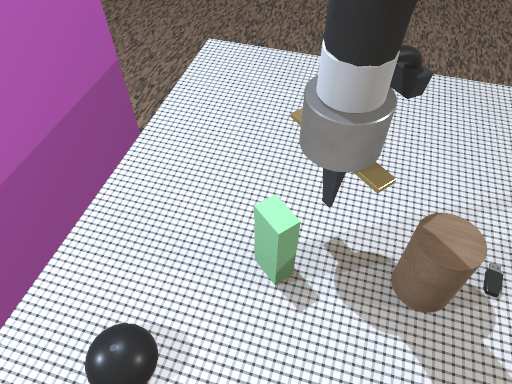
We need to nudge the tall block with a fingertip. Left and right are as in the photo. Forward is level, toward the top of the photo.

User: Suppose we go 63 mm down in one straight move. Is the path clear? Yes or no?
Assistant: Yes
